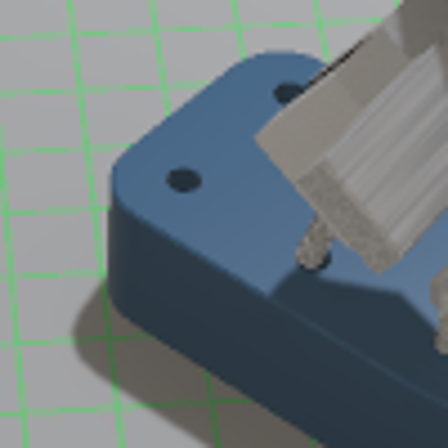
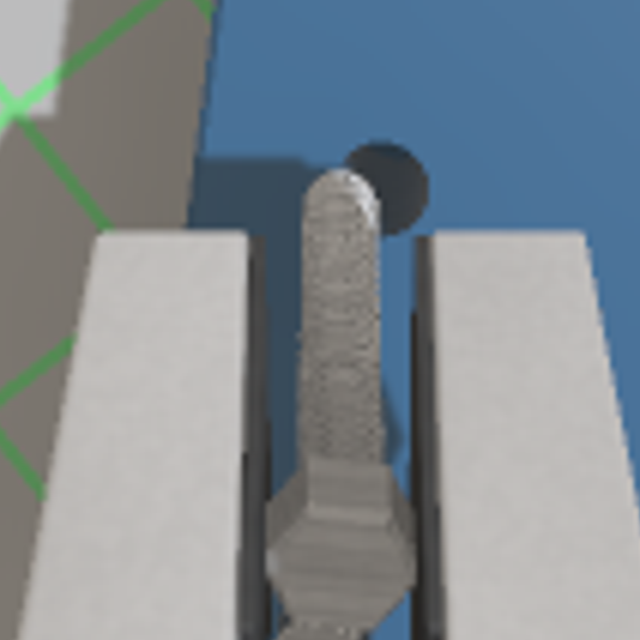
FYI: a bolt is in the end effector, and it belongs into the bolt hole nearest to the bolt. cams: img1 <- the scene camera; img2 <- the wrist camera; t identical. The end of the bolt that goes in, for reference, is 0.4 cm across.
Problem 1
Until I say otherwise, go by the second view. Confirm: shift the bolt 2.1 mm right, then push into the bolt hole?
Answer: No. Tilt the bolt's rear end 4° left and 18° up in the image, pivoting on its leading end. Then make that move, and slide it straight in.
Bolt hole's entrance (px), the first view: (313, 258)
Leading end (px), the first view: (307, 257)
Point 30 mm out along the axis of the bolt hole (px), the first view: (324, 100)
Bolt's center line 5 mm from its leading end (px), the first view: (320, 235)
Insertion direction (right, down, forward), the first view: [-0.03, 0.85, 0.53]
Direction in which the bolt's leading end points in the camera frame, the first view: [-0.33, 0.74, 0.59]
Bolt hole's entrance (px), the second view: (381, 189)
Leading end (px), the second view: (339, 201)
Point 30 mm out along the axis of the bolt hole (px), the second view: (343, 355)
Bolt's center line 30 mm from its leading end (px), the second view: (341, 574)
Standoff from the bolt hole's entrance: 2.1 mm
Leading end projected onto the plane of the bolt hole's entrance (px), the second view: (342, 191)
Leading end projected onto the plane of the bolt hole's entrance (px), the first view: (307, 268)
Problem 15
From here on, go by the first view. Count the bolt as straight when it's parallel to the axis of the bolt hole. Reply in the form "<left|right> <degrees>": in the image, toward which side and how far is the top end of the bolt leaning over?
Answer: right 18
